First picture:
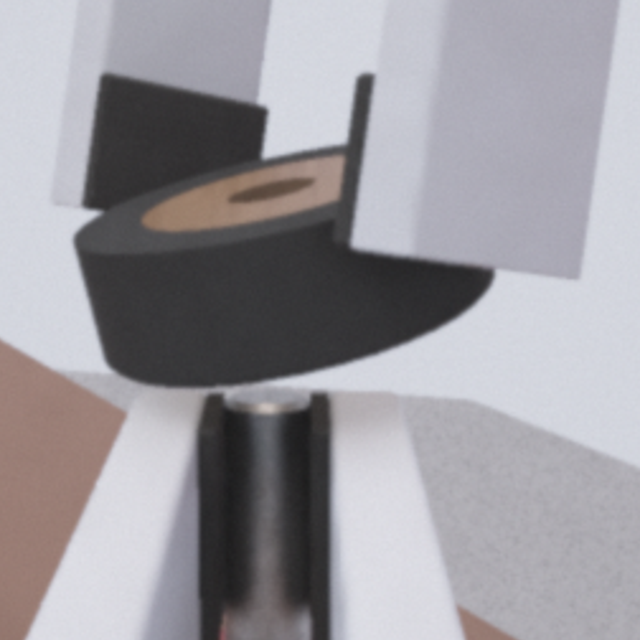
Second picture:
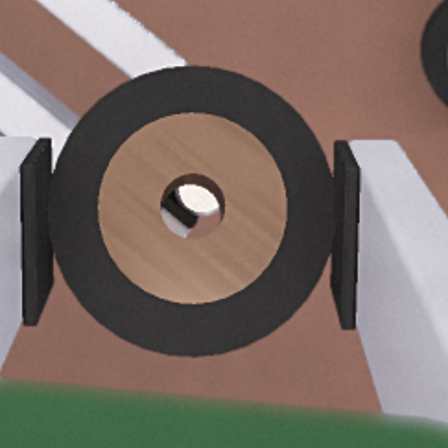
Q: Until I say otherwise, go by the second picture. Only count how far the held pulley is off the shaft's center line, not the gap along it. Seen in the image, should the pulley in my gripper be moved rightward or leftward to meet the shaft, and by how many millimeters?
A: Rightward, 1.9 mm

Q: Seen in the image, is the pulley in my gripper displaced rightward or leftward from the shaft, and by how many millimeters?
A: Leftward, 1.9 mm

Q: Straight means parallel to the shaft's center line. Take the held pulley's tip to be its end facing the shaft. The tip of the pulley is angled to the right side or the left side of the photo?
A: It is angled to the left side.

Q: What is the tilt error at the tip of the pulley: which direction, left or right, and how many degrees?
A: Left, 1.9°

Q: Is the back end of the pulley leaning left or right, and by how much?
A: Right, 1.9°

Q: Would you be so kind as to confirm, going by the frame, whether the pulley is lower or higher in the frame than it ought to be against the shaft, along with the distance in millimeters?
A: Lower, 2.8 mm

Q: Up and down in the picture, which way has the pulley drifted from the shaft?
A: Down

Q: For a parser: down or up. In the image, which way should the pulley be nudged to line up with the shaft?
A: up

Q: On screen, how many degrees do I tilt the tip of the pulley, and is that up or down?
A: 14.5°, up
